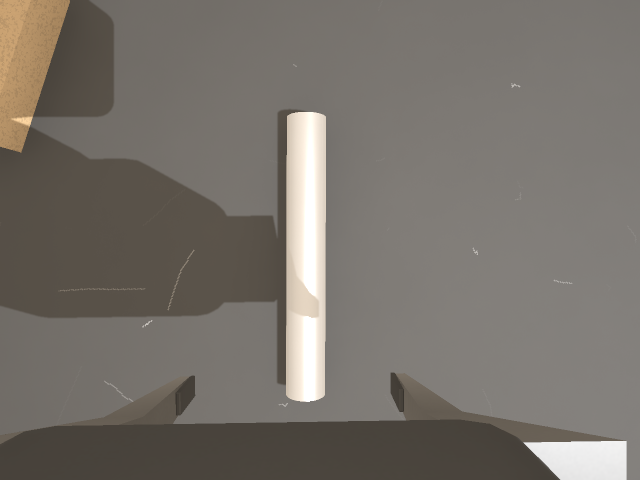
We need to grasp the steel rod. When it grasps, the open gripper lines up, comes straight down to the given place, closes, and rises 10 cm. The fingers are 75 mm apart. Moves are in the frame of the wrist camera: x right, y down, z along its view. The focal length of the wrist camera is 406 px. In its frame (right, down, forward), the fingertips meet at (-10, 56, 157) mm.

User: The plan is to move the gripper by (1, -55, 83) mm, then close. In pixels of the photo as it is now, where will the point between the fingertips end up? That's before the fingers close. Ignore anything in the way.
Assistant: (303, 240)

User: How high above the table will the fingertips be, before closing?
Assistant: 9 mm

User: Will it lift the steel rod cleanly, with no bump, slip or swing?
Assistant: Yes
